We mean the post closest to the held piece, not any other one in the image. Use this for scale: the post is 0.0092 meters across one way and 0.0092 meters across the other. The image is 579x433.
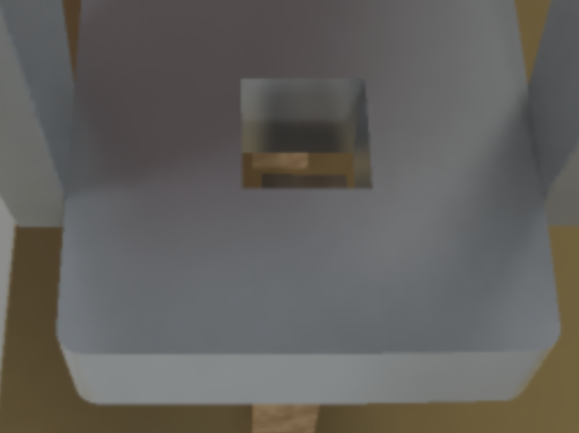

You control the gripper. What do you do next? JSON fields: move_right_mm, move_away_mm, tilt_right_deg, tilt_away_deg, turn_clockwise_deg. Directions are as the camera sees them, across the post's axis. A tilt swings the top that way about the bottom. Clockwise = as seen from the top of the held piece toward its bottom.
{"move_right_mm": 0.8, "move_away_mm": 0.1, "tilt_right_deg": 0, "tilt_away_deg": 2, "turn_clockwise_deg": 0}
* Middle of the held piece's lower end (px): [298, 202]
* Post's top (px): [305, 211]
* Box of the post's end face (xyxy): [261, 174, 350, 250]
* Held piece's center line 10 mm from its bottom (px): [303, 154]
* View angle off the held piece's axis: 28°
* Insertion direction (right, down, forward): [0.00, 0.52, 0.86]
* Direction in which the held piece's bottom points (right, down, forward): [0.00, 0.49, 0.87]
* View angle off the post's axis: 29°
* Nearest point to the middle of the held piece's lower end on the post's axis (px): [306, 202]
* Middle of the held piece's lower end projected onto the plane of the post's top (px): [297, 211]
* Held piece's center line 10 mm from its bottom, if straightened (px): [303, 152]
